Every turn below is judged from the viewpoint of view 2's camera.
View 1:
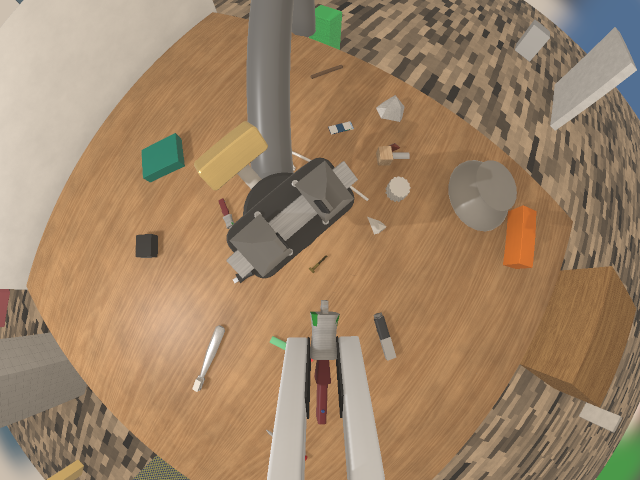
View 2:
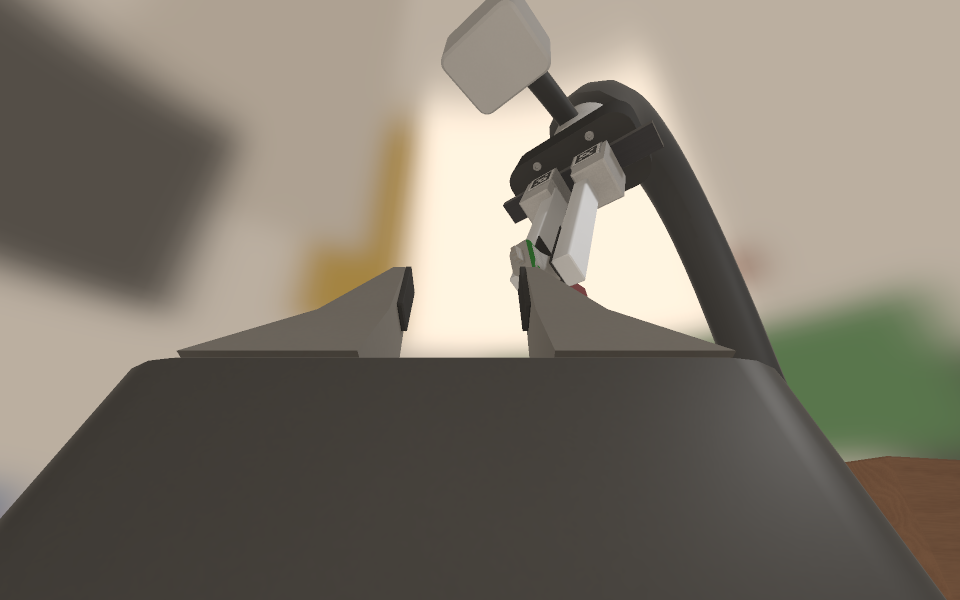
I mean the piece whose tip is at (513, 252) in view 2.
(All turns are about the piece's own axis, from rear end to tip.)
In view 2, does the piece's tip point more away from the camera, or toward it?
Toward
